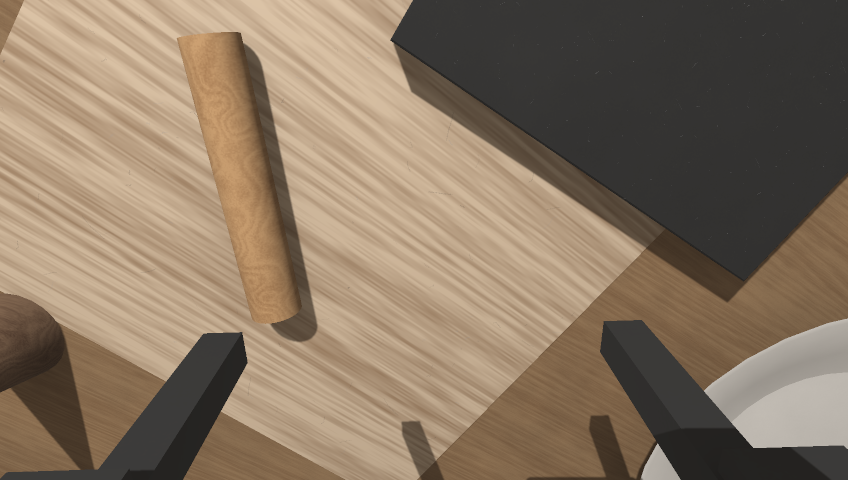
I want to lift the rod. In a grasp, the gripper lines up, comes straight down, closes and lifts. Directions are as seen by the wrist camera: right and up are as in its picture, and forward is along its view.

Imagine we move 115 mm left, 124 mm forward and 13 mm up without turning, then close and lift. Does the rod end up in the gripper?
Yes.

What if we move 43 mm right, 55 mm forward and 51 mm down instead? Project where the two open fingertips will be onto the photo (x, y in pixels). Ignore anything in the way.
(410, 445) and (660, 437)

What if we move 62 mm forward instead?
(303, 311) and (544, 304)

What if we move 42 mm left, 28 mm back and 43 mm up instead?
(1, 172) and (454, 160)

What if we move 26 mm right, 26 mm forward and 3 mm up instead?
(354, 319) and (650, 310)

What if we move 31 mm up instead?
(246, 232) and (600, 222)

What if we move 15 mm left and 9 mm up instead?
(191, 313) and (546, 302)

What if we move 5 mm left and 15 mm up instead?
(227, 291) and (582, 281)

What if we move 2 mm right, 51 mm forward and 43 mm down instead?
(301, 431) and (556, 422)
